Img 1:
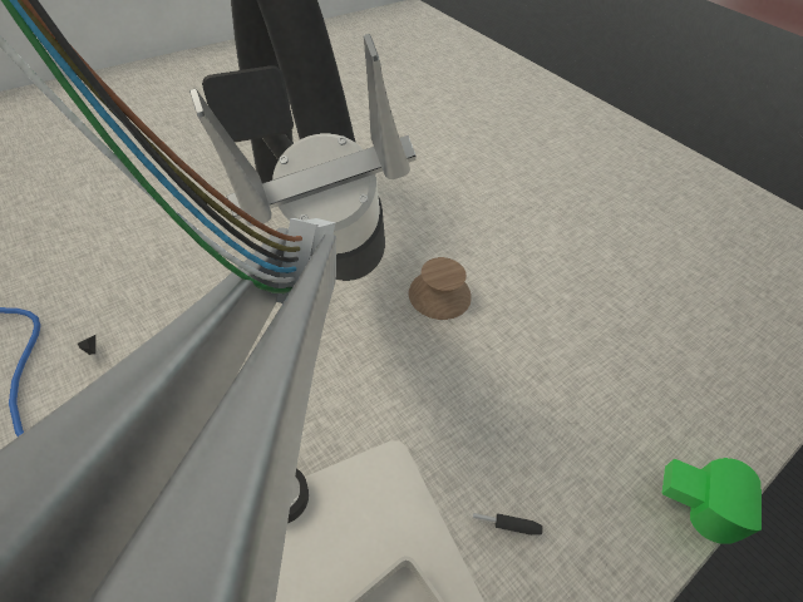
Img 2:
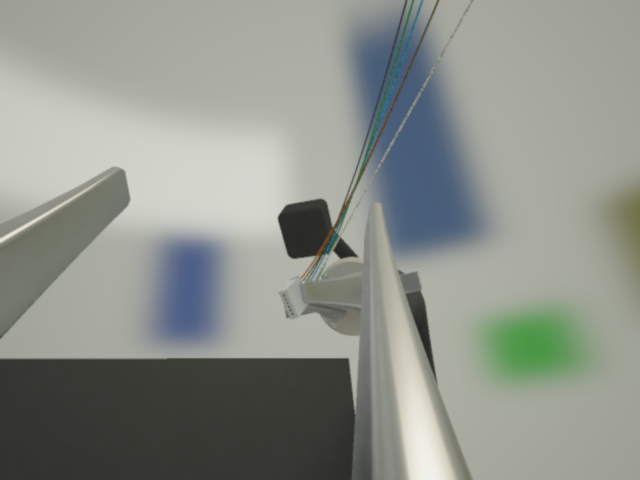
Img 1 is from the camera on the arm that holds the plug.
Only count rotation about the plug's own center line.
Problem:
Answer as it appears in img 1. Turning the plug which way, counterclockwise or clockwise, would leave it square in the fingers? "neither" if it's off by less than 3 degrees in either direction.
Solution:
counterclockwise

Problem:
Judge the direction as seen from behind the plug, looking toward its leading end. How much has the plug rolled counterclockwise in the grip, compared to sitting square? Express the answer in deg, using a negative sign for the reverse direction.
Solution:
-6

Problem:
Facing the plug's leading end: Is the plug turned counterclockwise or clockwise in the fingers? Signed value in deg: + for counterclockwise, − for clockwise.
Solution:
6
